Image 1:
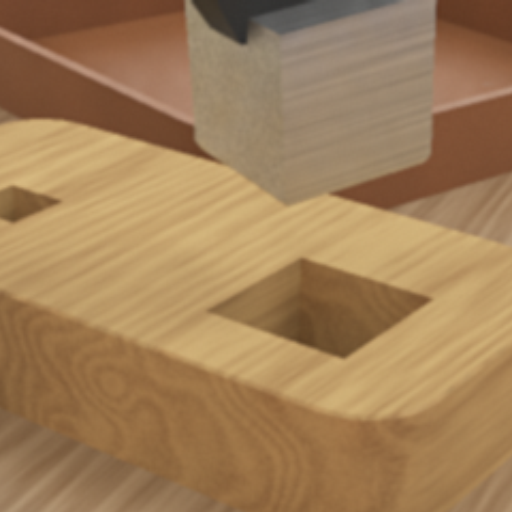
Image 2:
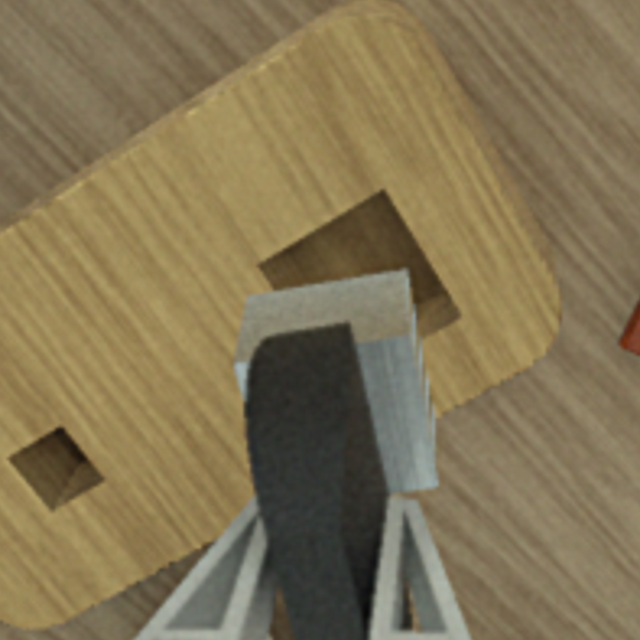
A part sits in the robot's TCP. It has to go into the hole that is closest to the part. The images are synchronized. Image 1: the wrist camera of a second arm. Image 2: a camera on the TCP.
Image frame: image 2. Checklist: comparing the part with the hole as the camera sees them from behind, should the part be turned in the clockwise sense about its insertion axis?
No

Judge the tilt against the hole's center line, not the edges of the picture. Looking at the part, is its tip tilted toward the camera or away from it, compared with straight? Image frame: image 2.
toward

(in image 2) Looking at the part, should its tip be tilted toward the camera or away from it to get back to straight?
away

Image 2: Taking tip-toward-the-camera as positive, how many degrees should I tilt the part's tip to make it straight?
-4.0 degrees

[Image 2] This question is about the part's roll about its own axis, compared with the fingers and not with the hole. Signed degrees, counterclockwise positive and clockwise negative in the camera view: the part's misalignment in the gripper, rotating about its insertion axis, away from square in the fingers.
9.6°

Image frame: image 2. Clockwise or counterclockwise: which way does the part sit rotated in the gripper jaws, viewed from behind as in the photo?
Counterclockwise

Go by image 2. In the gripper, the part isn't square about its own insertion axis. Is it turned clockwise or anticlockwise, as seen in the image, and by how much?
anticlockwise, 9.6°

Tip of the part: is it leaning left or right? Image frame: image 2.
Left.

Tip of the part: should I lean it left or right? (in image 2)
Right.

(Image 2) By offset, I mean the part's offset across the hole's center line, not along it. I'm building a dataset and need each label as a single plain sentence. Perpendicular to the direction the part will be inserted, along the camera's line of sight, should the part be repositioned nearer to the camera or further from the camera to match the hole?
It should be repositioned nearer to the camera.

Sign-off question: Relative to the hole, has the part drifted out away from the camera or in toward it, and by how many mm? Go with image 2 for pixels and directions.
Out away from the camera, 1.9 mm

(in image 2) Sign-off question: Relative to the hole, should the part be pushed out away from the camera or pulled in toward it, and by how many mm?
In toward the camera, 1.9 mm
